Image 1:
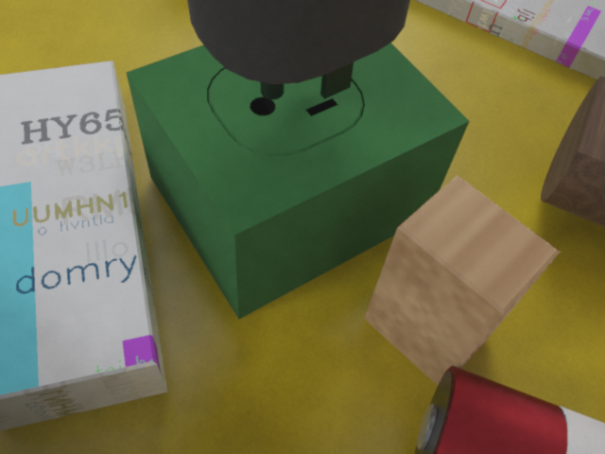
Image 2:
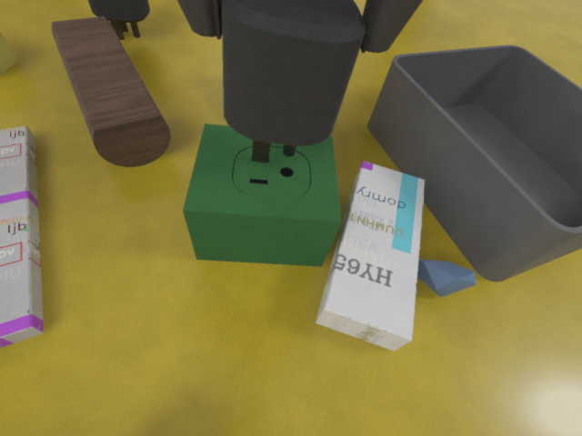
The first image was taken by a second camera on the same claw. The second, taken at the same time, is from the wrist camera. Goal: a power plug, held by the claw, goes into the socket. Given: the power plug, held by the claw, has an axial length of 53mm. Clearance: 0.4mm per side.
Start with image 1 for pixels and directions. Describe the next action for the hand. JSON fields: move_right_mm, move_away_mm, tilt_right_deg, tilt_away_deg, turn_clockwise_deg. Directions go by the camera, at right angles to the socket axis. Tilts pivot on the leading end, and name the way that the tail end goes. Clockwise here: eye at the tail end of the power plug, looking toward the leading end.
{"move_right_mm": -2.1, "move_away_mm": 2.8, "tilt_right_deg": 2, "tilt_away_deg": 2, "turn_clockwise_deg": 0}
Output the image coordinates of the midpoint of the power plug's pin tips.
(297, 81)
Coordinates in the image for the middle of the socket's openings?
(286, 96)
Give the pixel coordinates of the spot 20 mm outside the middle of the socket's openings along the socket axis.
(290, 20)
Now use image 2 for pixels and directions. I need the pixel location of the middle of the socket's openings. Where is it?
(272, 170)
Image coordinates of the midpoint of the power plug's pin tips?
(273, 151)
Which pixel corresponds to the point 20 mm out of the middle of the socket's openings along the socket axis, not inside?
(276, 131)
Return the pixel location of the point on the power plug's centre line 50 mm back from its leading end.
(295, 9)
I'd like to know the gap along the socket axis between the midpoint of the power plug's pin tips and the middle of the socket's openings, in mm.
7.2 mm
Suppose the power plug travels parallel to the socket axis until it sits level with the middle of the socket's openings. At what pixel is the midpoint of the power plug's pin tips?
(272, 164)
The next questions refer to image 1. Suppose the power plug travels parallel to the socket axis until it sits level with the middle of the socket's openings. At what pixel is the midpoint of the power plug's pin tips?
(295, 106)
